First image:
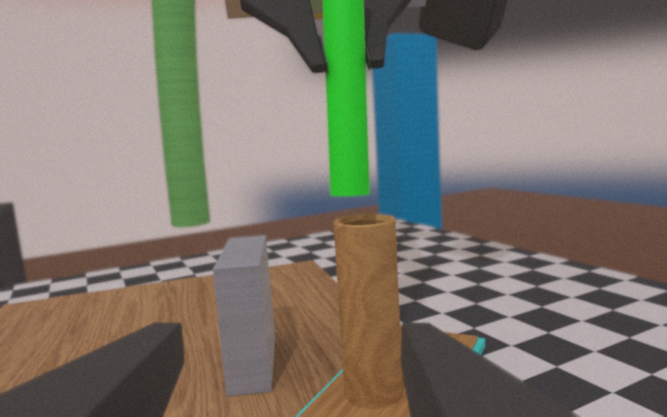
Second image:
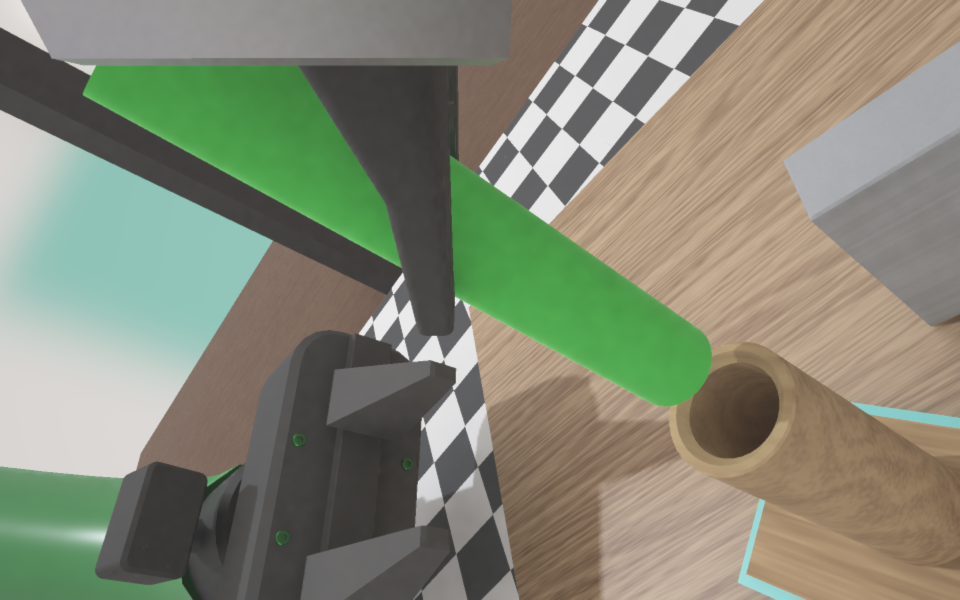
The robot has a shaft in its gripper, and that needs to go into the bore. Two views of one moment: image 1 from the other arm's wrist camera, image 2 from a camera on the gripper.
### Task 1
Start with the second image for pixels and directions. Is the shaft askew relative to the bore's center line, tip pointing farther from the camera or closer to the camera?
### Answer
Farther

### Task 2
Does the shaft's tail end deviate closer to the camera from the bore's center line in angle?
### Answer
Yes
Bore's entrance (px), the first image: (364, 219)
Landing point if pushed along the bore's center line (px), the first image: (351, 221)

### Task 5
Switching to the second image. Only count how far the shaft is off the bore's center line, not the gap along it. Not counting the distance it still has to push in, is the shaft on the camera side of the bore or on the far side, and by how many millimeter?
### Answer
On the far side, 5.3 mm.

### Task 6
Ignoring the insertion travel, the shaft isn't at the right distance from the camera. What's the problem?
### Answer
It's too far from the camera.
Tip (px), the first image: (350, 194)
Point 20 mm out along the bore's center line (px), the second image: (651, 365)

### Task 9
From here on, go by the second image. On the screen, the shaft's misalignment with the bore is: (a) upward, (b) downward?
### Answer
(a) upward

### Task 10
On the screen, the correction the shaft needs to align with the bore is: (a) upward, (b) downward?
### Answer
(b) downward
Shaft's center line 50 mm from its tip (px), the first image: (345, 61)
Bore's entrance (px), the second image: (726, 406)
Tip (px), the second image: (671, 364)
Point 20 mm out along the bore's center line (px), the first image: (361, 169)
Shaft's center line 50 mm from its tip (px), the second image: (451, 228)
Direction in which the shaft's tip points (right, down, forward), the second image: [0.73, 0.41, 0.54]
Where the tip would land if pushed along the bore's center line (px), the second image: (709, 385)

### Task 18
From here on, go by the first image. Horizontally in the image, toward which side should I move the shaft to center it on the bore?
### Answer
The right.

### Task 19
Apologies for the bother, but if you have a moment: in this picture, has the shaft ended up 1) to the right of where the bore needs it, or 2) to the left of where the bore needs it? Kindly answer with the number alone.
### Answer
2
